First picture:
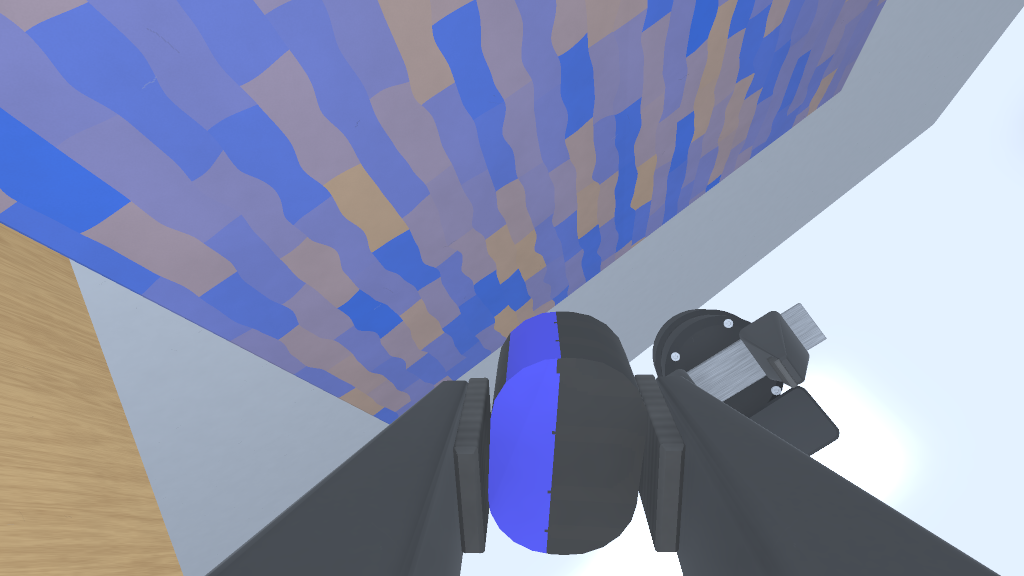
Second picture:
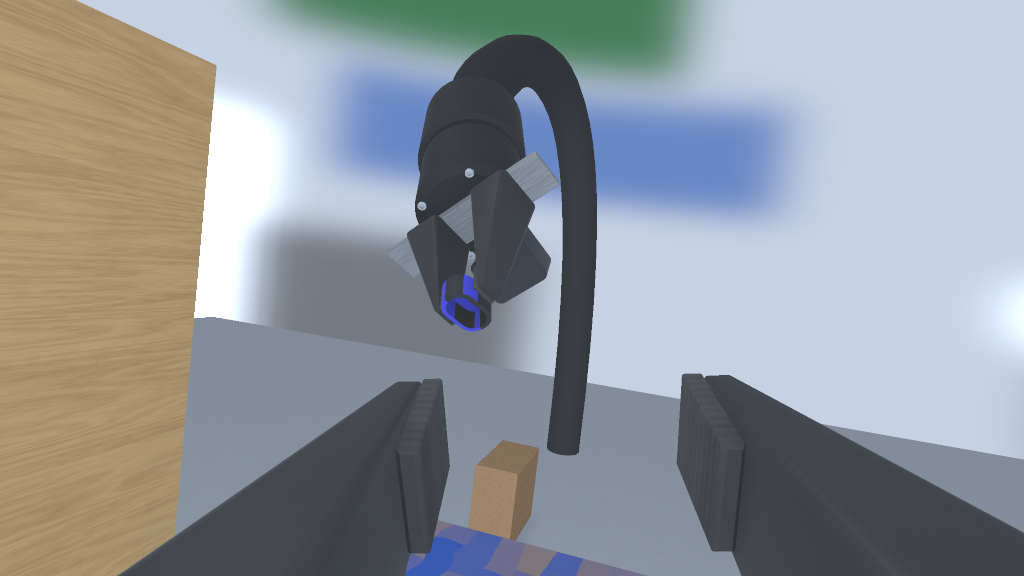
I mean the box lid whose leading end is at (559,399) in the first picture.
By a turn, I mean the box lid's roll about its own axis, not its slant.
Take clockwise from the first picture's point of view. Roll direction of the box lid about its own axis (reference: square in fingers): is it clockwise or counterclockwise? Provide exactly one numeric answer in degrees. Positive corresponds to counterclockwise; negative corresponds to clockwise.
-4.7

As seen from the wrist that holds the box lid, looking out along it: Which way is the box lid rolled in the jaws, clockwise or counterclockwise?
Clockwise

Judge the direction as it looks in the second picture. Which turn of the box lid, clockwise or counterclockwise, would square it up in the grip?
Clockwise
